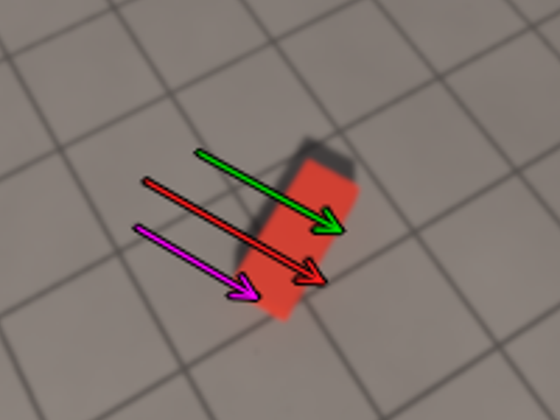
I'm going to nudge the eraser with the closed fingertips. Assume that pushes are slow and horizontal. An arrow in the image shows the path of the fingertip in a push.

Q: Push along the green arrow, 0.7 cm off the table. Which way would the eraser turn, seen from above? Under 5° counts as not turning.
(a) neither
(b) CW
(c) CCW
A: b

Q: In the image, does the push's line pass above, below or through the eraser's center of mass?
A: Above it

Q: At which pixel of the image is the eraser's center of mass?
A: (297, 238)

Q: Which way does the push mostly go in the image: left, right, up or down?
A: right

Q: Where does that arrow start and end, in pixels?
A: From (198, 152) to (339, 230)
